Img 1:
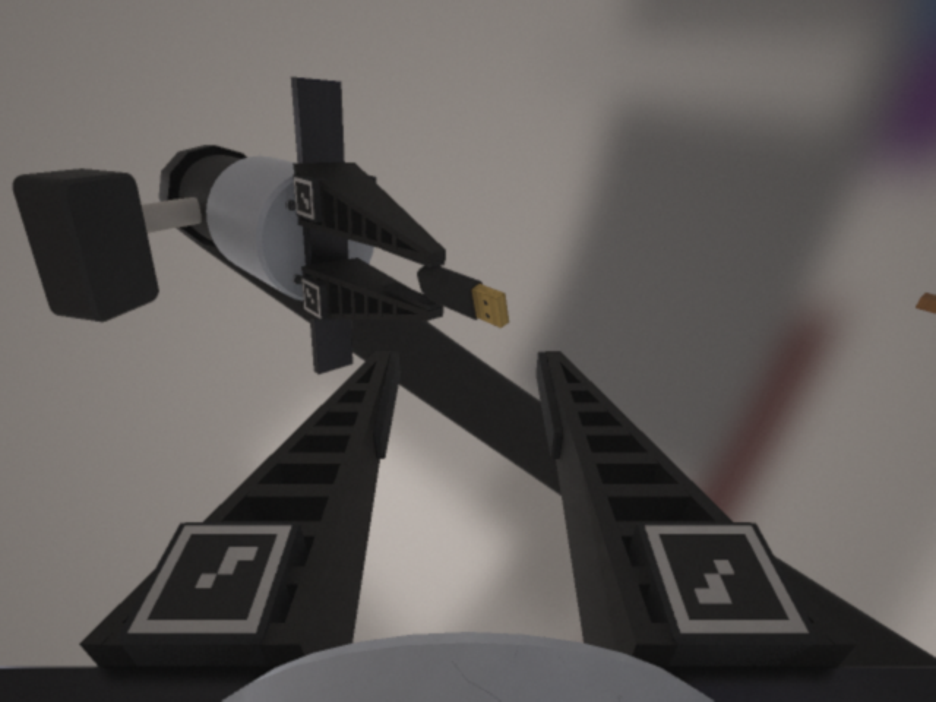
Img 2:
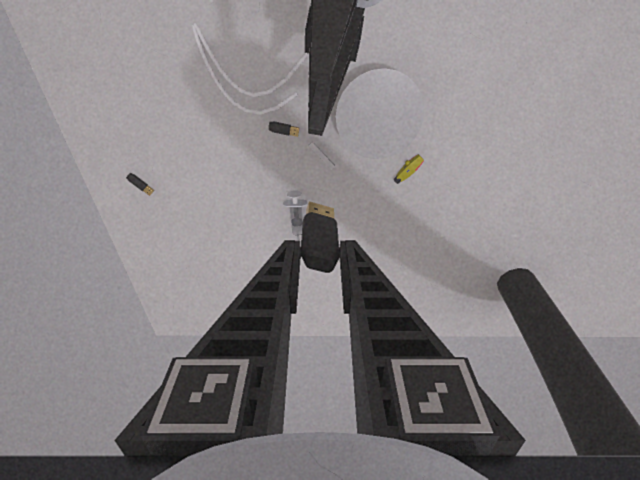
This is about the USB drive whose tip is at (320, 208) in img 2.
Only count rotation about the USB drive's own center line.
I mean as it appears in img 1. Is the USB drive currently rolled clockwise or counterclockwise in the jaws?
counterclockwise

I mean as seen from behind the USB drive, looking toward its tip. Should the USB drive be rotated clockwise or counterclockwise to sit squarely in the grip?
counterclockwise

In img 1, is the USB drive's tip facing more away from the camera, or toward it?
toward

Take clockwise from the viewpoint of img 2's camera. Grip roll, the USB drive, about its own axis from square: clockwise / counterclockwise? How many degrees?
clockwise, 18 degrees
